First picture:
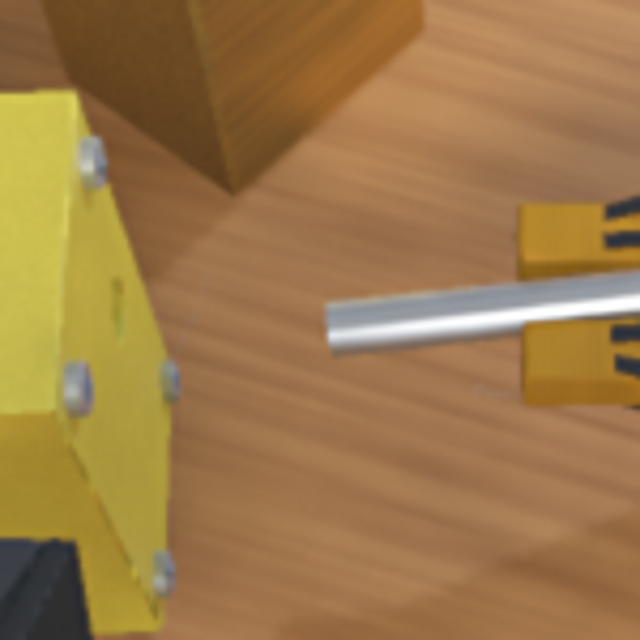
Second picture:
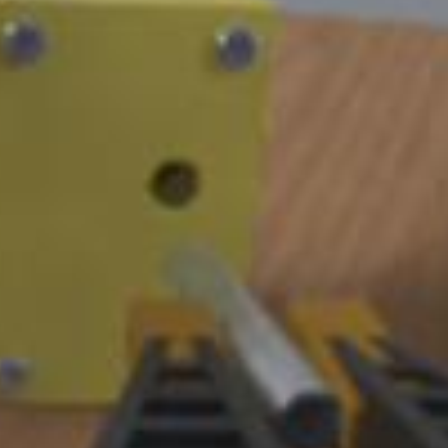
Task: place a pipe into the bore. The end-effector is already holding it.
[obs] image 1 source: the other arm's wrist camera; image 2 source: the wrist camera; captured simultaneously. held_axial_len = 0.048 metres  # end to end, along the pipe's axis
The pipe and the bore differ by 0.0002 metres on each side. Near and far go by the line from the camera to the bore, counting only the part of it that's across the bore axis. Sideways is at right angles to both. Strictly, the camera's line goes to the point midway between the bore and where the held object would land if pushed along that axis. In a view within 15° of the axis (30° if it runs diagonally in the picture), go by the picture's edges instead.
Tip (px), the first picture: (330, 330)
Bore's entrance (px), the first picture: (119, 309)
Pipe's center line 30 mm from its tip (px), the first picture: (576, 303)
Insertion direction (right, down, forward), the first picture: [-0.99, 0.06, -0.10]
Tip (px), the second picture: (186, 265)
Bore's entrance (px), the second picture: (175, 186)
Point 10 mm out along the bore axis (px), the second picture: (188, 207)
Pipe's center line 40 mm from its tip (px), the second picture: (283, 390)
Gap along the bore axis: 24.3 mm
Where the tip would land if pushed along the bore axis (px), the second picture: (155, 207)
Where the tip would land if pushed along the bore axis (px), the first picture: (123, 340)
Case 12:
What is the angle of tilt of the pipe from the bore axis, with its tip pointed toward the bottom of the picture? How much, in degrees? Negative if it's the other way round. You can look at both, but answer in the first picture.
3
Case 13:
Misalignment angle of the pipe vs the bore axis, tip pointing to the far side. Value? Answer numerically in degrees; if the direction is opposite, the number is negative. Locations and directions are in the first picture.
1
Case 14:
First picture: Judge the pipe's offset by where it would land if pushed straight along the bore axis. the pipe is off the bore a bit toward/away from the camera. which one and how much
away, 1.2 mm
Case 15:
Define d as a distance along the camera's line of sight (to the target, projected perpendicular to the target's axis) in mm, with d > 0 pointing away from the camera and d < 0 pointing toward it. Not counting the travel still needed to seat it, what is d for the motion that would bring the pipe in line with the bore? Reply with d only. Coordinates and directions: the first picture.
-1.2
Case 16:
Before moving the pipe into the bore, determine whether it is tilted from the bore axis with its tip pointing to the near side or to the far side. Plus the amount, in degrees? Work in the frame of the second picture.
Far side, 1°
